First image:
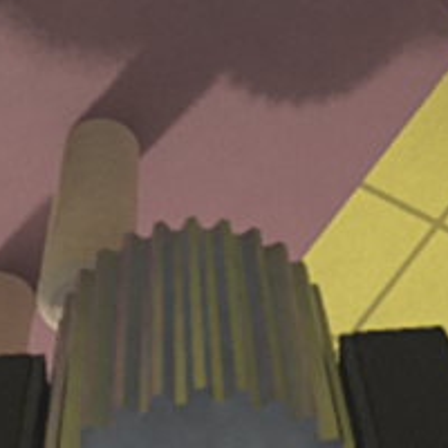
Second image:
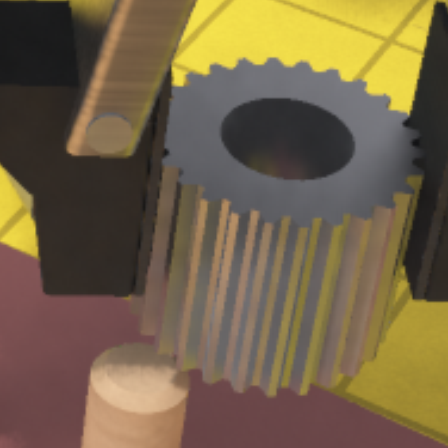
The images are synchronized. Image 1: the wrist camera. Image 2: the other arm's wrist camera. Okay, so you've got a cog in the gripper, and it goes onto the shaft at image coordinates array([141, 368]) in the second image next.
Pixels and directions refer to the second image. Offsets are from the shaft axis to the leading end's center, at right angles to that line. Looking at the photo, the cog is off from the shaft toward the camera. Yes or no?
No

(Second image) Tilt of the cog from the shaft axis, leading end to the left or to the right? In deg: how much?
0.0°
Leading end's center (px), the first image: (193,330)
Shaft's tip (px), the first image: (84,308)
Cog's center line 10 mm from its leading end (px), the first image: (196,402)
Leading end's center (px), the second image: (257,304)
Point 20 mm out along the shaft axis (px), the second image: (160,229)
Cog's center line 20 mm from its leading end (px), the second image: (283,161)
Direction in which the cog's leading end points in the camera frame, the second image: [-0.06, 0.77, 0.64]
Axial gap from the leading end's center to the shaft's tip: 8 mm
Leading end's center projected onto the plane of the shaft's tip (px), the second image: (248,354)
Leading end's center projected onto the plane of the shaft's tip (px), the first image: (191,283)
